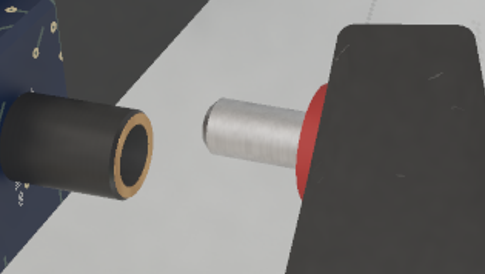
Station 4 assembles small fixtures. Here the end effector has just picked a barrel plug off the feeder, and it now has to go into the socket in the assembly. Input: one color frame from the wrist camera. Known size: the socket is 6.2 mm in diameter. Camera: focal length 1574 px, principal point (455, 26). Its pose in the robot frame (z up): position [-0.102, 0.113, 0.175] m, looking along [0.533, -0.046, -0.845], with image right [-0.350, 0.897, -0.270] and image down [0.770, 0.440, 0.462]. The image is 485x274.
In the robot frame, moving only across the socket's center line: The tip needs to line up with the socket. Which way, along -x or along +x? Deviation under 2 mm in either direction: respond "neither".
+x
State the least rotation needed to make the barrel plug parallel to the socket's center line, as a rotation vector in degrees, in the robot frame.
[-1, 0, 0]
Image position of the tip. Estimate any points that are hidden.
(210, 124)
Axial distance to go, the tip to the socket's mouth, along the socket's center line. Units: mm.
7.7 mm
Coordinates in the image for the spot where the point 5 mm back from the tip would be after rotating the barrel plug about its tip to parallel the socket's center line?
(259, 132)
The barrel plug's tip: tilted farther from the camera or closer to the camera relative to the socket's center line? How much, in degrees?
0°
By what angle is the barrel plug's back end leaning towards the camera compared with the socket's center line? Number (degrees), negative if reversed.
0
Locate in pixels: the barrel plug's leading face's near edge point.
(203, 123)
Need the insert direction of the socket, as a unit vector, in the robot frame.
[0.36, -0.93, 0.00]
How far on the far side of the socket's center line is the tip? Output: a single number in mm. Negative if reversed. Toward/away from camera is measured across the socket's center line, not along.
-1.1
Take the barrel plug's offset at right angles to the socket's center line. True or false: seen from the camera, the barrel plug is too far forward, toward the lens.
True
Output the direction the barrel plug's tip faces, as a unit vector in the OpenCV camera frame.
[-0.96, -0.15, 0.24]
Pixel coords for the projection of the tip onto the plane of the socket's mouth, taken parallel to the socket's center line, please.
(137, 112)
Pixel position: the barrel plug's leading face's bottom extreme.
(206, 144)
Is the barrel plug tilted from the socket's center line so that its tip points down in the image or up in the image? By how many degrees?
Up, 1°
